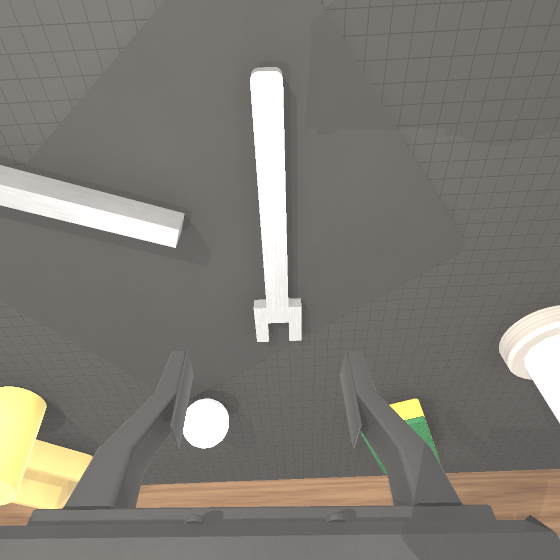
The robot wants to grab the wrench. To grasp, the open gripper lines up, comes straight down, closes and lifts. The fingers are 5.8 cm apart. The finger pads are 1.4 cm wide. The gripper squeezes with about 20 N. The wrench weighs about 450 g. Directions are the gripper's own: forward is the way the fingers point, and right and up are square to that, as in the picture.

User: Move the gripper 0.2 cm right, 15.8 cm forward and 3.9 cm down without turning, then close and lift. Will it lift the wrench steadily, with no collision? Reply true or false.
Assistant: true

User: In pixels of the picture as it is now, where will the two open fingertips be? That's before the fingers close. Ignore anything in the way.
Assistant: (233, 230) and (309, 231)

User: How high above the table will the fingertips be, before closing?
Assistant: 0.7 cm

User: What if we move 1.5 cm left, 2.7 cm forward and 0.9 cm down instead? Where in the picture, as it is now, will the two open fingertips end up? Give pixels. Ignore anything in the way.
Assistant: (168, 327) and (297, 328)

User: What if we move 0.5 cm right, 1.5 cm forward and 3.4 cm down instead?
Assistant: (215, 382) and (338, 382)
